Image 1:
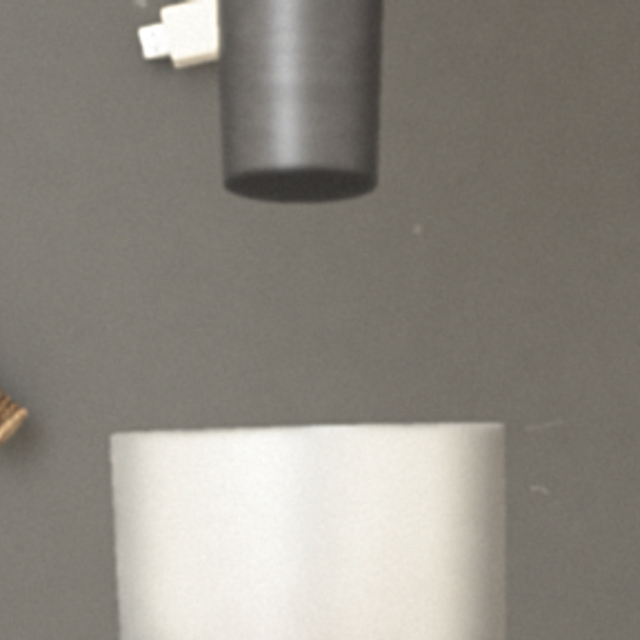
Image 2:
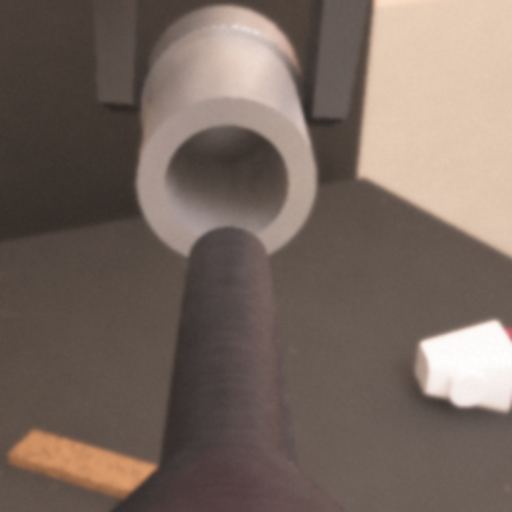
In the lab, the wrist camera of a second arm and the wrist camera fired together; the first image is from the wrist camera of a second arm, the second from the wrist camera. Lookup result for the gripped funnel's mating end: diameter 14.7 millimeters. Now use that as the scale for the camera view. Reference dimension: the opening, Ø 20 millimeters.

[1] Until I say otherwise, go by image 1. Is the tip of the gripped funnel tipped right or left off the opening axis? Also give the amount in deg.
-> 1.2° left
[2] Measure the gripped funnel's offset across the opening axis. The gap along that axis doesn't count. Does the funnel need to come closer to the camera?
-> Yes.
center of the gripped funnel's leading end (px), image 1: (300, 186)
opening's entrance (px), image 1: (307, 429)
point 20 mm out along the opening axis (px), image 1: (300, 152)
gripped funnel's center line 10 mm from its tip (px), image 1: (299, 49)
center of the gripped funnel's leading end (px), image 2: (228, 262)
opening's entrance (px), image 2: (226, 186)
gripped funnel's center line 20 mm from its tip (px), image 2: (227, 341)
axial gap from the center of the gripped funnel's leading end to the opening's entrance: 18.5 mm
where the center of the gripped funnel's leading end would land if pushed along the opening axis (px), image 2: (225, 207)
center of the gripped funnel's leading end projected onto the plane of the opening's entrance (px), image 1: (307, 429)
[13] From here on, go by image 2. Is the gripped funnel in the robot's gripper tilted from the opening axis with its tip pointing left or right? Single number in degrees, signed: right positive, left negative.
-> 1.2
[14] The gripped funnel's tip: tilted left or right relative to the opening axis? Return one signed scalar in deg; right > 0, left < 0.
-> 1.2
